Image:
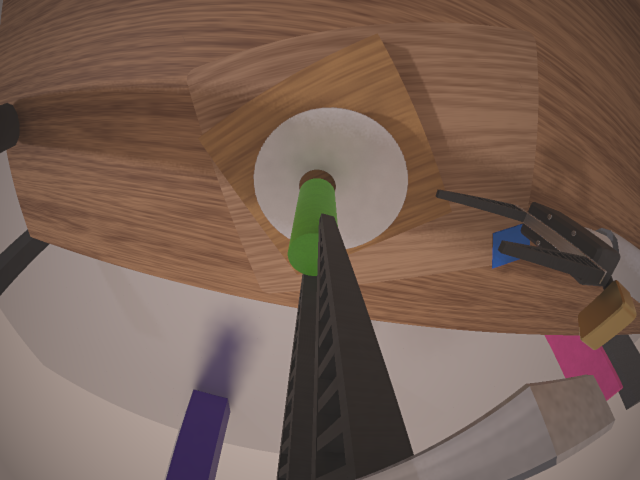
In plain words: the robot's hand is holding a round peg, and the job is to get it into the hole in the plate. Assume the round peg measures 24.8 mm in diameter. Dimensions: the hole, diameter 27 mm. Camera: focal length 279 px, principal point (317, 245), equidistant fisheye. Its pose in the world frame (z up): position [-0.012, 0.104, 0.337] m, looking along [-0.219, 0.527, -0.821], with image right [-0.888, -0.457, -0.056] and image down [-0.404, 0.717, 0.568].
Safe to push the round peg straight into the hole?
Not yet. Swing the round peg's rear end 2.1° left, pivoting on its tip. Then push it straight in.
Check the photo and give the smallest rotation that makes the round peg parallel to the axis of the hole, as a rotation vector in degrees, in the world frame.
[-2, 2, 0]
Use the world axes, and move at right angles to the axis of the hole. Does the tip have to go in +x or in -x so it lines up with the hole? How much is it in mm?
+x, 0.8 mm
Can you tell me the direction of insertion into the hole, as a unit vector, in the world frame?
[0.00, 0.00, -1.00]
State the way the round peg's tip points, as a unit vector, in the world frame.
[0.03, 0.03, -1.00]
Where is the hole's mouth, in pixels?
(317, 186)
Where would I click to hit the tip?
(317, 195)
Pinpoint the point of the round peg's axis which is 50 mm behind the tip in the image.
(315, 233)
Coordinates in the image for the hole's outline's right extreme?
(335, 189)
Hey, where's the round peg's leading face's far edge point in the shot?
(314, 211)
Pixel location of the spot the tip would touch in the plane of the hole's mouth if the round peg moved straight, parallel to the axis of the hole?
(318, 187)
